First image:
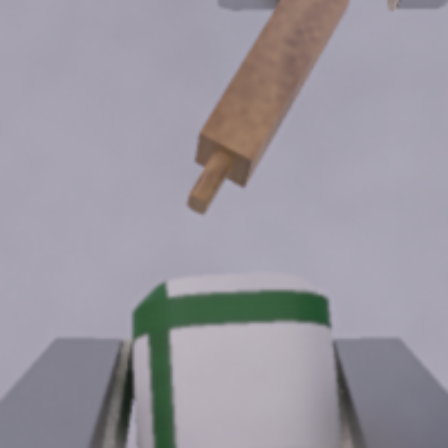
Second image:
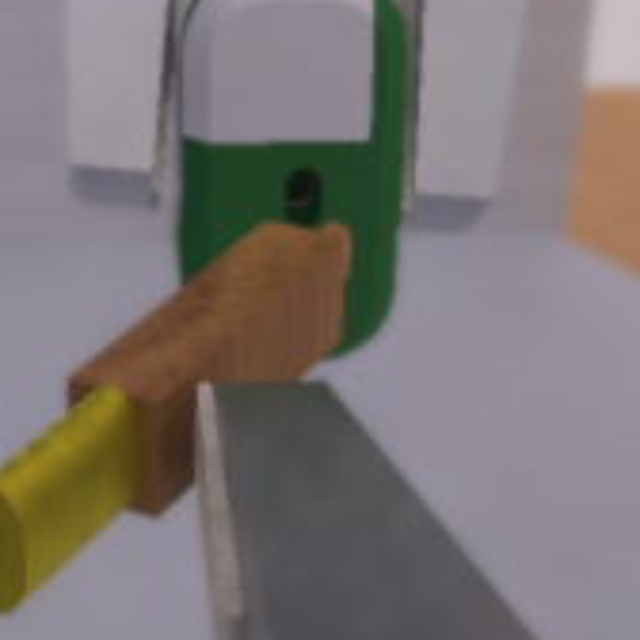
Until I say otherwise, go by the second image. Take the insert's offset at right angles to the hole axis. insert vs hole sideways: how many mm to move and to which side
1 mm, left
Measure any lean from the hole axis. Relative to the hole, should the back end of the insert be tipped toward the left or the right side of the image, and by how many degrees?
Toward the right side, 31 degrees
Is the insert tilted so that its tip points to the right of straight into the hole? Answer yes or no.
yes
